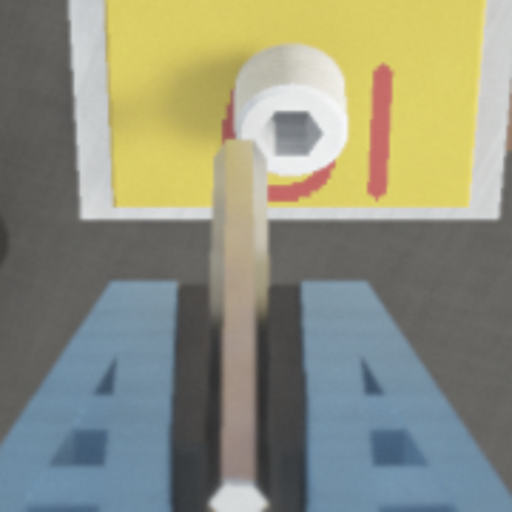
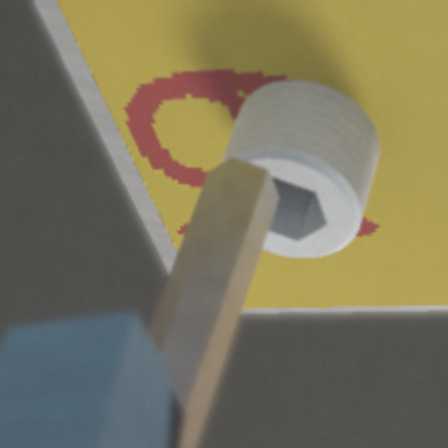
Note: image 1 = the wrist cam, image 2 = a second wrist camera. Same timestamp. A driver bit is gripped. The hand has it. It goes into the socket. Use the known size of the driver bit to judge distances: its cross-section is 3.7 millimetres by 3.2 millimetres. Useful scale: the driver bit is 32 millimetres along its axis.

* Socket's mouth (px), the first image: (291, 134)
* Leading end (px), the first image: (240, 156)
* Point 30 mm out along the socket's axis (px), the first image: (302, 442)
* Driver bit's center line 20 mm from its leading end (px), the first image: (239, 353)
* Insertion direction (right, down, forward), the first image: [0.00, -0.57, 0.82]
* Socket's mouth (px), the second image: (285, 209)
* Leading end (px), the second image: (244, 181)
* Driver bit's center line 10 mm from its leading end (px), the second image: (190, 334)
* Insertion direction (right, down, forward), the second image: [0.18, -0.82, 0.55]
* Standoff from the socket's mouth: 1.7 mm
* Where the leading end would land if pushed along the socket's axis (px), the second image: (253, 158)
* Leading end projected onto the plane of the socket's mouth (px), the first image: (240, 141)
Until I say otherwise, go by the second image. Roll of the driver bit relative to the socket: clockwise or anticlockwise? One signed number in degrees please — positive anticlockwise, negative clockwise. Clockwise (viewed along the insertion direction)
0.0
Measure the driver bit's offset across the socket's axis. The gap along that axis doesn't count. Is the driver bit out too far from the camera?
No
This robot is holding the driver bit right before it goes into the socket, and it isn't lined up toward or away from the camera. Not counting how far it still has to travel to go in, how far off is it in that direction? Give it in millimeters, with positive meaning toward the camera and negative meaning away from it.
+2.7 mm
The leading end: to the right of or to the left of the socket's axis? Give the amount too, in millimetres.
Left, 2.4 mm
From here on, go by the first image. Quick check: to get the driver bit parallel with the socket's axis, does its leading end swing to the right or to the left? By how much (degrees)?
Left, 0.2°
